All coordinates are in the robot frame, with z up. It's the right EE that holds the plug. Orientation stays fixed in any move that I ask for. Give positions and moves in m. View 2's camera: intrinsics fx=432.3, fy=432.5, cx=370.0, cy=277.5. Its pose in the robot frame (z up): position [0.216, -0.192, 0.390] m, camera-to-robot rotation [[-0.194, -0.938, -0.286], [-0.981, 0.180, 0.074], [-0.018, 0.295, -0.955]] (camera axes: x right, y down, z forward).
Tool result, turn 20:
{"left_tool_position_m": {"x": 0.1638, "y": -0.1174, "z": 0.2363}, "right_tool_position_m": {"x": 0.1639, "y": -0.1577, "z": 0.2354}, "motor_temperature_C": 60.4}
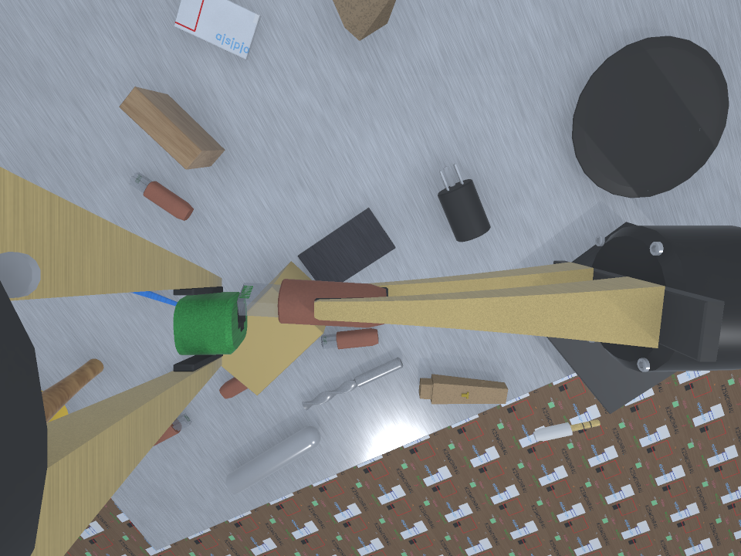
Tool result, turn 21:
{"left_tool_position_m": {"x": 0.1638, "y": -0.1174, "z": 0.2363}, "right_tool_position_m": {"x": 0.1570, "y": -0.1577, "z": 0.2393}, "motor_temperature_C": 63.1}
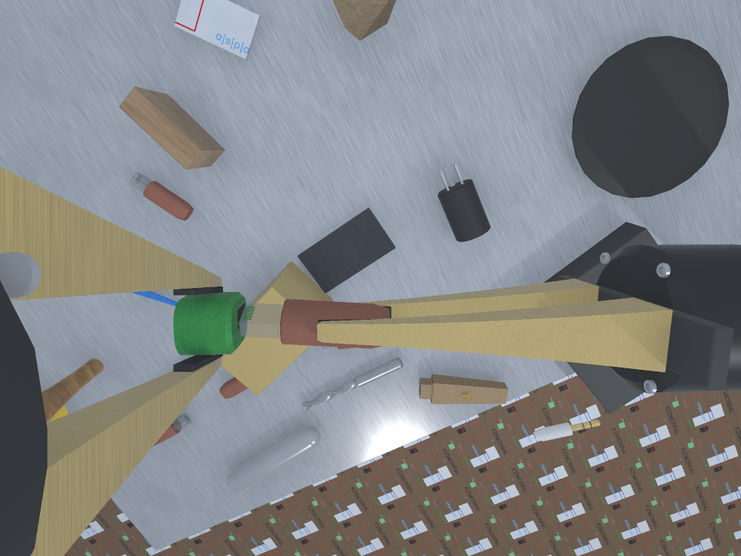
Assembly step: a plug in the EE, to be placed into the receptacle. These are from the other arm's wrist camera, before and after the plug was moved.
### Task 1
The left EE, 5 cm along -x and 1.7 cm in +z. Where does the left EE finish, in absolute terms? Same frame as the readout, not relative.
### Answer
{"x": 0.1138, "y": -0.1174, "z": 0.2533}
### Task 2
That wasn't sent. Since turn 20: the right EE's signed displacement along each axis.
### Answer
{"x": -0.0069, "y": 0.0000, "z": 0.0039}
